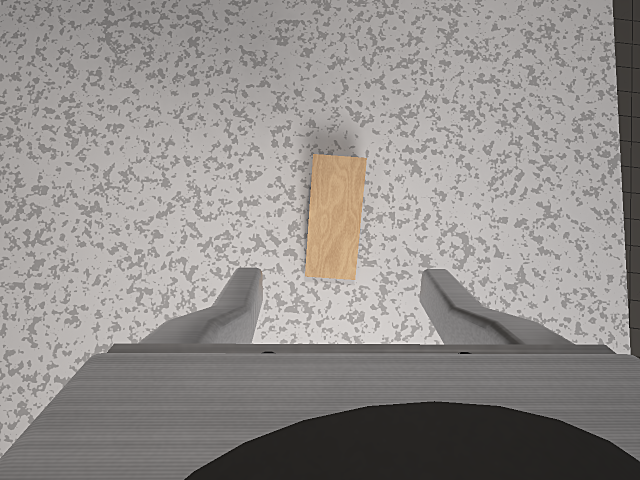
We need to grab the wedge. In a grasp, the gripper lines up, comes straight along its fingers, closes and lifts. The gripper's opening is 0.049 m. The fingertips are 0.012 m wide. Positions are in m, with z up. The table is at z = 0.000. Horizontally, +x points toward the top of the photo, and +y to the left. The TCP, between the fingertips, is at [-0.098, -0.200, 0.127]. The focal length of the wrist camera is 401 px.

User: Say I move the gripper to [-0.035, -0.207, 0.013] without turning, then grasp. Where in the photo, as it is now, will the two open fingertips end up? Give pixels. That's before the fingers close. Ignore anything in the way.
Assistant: [297, 182] and [377, 183]

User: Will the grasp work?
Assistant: Yes
